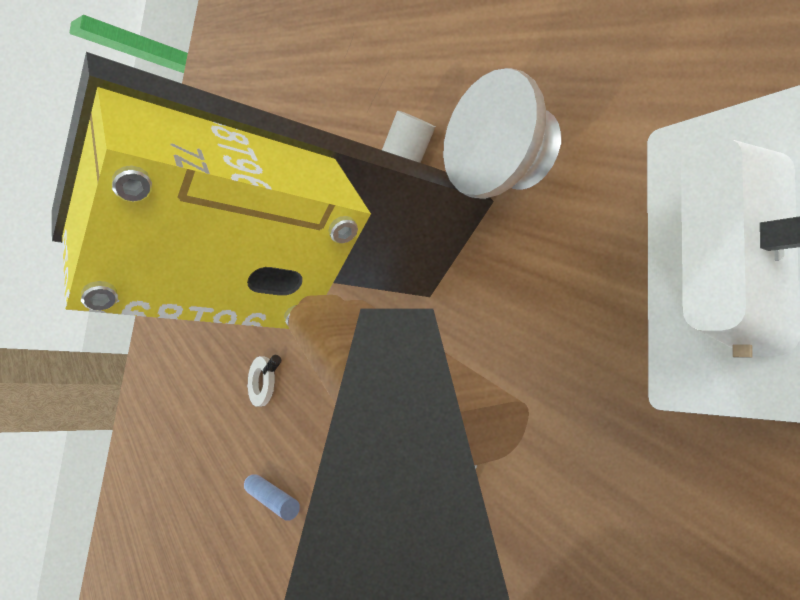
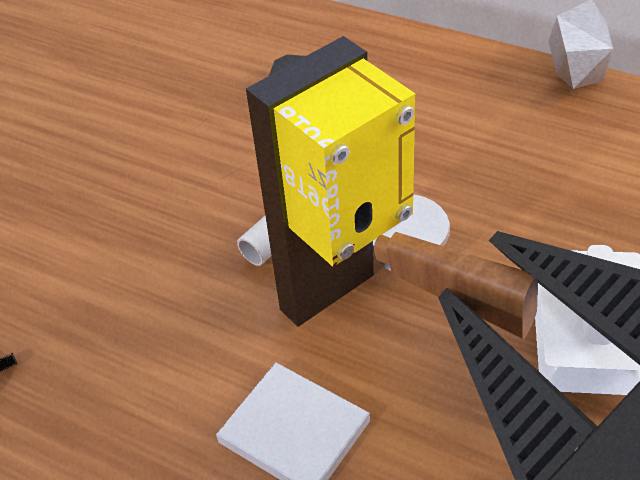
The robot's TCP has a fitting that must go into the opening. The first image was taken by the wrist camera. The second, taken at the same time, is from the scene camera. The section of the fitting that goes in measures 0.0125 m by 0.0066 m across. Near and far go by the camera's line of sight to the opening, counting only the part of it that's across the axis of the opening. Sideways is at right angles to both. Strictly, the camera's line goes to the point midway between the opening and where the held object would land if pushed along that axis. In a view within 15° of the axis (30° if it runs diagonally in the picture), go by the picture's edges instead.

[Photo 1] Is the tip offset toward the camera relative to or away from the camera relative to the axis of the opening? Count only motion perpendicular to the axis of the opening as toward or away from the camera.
away
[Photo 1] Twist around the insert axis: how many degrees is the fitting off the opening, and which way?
10°, counterclockwise
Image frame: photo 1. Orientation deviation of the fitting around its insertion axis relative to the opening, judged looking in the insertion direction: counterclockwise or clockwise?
counterclockwise
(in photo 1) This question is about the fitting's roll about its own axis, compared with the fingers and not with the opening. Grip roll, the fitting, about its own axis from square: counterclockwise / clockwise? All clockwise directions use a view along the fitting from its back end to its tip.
clockwise
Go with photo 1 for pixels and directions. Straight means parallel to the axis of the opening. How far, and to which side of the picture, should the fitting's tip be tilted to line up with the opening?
11° to the right
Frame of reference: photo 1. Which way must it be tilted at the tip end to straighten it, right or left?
right
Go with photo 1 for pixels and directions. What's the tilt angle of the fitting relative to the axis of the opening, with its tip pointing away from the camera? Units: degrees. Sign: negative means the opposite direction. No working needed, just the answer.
15
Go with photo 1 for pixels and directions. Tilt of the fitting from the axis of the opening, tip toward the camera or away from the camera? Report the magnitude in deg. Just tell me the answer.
away, 15 deg
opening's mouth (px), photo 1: (275, 281)
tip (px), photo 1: (319, 306)
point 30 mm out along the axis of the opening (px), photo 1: (312, 371)
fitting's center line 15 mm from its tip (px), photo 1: (346, 332)
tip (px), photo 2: (379, 247)
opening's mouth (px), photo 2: (363, 217)
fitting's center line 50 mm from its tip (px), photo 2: (507, 298)
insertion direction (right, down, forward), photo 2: [-0.63, -0.55, 0.55]
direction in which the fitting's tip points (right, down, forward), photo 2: [-0.84, -0.35, 0.41]
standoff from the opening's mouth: 8.0 mm
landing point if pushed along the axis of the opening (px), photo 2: (364, 235)
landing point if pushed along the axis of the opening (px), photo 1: (309, 285)
